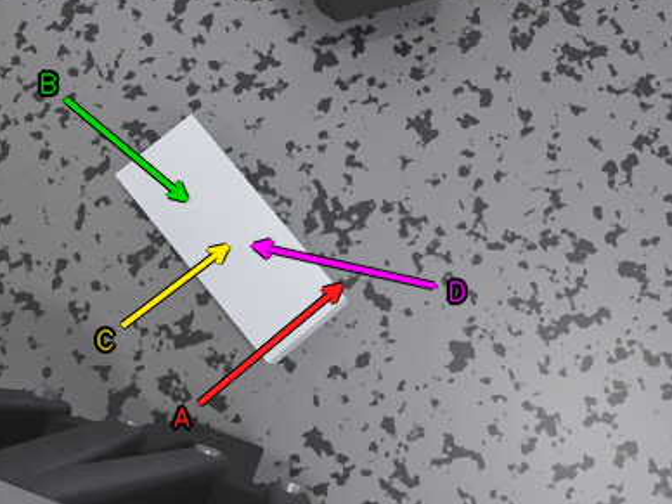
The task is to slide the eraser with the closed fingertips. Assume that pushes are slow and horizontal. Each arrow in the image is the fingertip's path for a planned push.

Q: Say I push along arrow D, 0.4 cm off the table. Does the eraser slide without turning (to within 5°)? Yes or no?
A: No
